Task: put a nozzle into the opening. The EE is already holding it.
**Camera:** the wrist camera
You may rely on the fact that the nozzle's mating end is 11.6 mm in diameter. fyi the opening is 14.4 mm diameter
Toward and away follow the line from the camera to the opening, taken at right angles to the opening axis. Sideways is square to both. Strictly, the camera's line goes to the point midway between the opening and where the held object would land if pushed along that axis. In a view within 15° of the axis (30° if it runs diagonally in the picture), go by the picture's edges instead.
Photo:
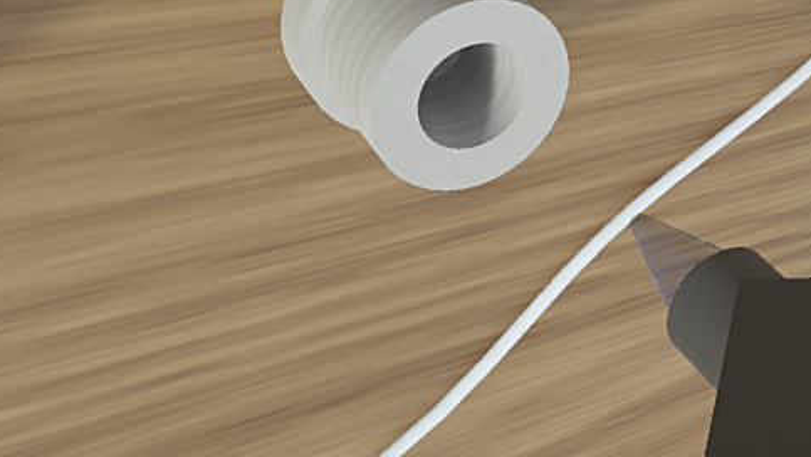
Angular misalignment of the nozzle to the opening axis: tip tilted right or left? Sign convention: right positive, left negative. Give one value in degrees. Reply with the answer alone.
-0.1
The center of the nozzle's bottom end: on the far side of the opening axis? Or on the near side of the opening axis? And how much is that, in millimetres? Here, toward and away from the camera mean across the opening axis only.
far side, 26 mm
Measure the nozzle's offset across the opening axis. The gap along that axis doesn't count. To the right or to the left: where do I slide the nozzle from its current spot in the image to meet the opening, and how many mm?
To the left, 3 mm
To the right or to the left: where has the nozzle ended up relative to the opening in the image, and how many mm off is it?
To the right, 3 mm
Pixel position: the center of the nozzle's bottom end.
[636, 220]
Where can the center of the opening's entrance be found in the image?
[474, 96]
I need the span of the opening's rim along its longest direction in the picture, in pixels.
121 px
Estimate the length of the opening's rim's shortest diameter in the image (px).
93 px
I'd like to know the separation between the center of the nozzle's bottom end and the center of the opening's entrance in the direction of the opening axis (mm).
10 mm
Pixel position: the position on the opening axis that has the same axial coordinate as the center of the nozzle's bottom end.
[508, 132]
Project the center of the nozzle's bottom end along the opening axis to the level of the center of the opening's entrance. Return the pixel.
[600, 185]
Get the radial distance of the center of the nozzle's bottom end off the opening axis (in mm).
26 mm
